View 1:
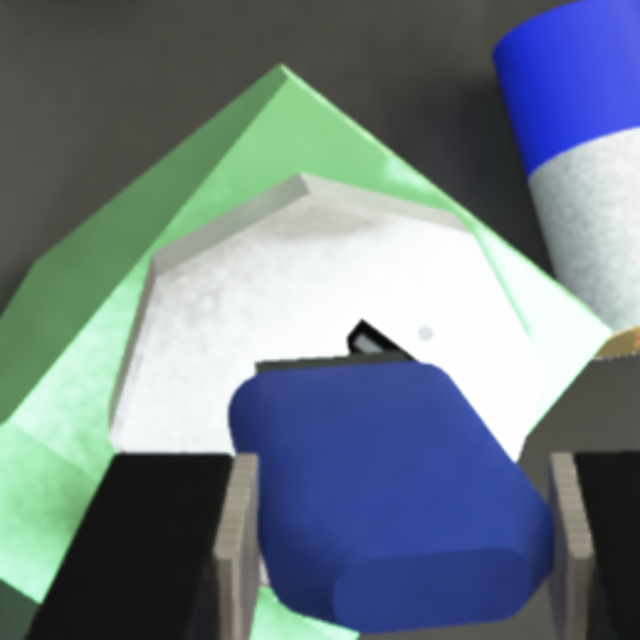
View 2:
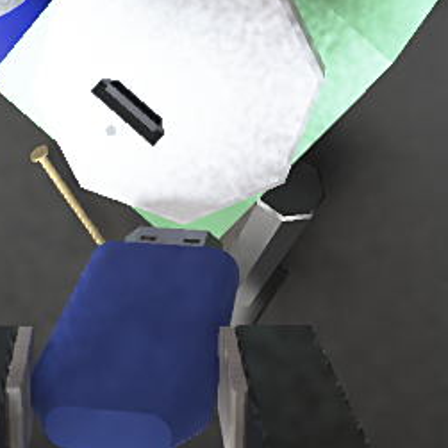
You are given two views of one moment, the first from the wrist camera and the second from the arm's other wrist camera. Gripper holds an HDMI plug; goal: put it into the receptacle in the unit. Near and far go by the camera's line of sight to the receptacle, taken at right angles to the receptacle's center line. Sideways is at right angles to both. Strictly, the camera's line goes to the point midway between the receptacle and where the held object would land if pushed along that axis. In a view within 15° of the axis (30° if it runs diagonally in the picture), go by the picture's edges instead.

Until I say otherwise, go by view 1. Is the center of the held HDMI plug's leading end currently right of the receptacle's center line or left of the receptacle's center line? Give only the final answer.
left
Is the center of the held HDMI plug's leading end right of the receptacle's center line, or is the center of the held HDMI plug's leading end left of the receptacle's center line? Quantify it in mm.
left, 6.6 mm
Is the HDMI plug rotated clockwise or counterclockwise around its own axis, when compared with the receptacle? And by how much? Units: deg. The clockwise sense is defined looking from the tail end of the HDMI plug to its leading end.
counterclockwise, 40.4°
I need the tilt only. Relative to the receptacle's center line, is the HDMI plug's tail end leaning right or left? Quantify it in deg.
right, 1.2°
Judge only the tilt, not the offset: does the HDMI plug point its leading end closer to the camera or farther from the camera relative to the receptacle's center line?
farther
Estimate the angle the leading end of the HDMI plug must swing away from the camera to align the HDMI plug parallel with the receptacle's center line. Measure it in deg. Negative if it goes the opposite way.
-2.7
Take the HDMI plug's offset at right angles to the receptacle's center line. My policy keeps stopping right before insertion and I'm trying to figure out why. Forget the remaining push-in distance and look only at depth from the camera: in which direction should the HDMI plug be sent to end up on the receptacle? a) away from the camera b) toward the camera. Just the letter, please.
a
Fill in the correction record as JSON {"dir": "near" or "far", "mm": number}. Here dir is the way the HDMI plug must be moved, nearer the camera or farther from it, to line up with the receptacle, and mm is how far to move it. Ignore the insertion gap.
{"dir": "far", "mm": 15.2}
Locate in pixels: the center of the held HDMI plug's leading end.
(328, 377)
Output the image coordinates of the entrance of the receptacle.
(395, 369)
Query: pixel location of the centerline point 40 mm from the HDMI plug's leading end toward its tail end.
(411, 546)
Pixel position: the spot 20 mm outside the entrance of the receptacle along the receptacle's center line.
(431, 435)
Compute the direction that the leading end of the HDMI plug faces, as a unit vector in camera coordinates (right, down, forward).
[-0.19, -0.16, 0.97]
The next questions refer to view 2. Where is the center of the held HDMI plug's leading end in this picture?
(174, 241)
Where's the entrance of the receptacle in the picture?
(130, 108)
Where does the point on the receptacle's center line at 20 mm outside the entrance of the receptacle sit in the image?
(107, 141)
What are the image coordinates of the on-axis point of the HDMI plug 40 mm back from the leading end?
(121, 393)
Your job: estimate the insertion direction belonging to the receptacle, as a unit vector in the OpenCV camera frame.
[0.18, -0.27, 0.94]
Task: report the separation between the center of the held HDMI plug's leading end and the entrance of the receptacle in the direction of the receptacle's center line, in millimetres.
31.4 mm
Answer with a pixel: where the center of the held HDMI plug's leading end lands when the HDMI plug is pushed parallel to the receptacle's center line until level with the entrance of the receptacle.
(200, 175)
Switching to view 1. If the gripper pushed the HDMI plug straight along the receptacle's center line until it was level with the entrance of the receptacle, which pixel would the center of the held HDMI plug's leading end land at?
(287, 281)
